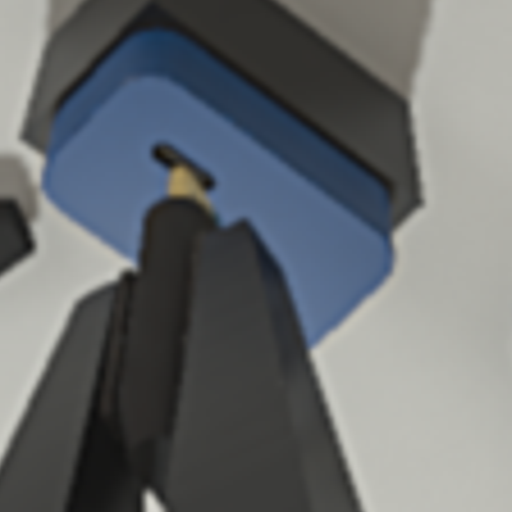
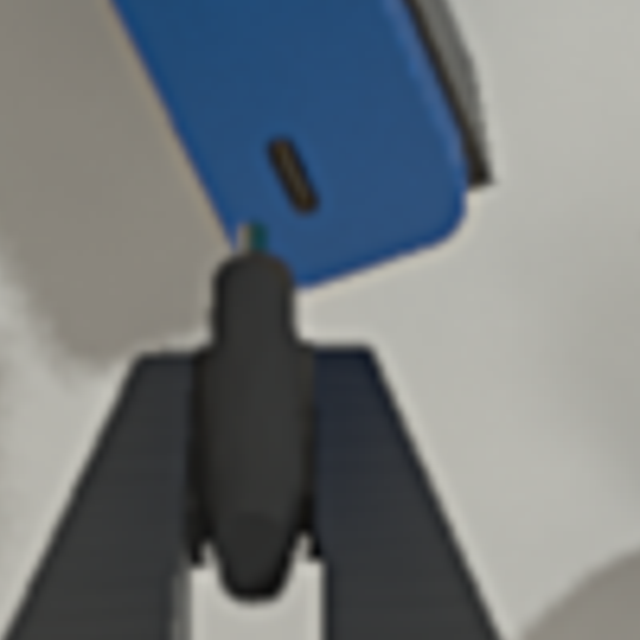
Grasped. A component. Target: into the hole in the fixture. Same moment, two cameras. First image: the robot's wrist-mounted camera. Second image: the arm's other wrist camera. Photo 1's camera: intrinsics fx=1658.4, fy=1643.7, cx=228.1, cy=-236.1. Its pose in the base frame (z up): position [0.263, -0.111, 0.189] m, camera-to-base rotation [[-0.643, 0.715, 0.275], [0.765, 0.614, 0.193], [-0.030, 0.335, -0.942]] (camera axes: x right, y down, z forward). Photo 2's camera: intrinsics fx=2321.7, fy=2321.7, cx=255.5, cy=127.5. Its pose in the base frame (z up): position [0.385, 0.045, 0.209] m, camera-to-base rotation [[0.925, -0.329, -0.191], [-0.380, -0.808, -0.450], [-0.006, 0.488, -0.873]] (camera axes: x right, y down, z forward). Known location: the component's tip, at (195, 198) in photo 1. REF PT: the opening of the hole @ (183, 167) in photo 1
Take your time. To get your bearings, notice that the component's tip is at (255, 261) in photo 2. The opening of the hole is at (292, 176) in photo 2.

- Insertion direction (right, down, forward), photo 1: [0.03, -0.33, 0.94]
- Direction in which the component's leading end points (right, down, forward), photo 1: [0.03, -0.33, 0.94]
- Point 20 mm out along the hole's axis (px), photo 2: (294, 302)
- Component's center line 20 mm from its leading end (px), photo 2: (254, 401)
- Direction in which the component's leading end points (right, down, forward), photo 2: [0.01, -0.49, 0.87]
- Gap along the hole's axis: 10.6 mm
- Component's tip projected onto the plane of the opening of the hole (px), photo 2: (256, 197)
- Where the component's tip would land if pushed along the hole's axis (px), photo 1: (200, 141)
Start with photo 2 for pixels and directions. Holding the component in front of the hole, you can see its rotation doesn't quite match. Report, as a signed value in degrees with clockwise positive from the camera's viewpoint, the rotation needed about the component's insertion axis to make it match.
-19.1 degrees
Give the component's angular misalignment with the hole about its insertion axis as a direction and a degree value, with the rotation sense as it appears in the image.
clockwise 19.1 deg
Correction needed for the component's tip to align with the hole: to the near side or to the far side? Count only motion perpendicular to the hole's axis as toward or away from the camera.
Near side
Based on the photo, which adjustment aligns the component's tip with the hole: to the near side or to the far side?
Near side
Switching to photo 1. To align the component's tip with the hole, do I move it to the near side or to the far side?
Far side
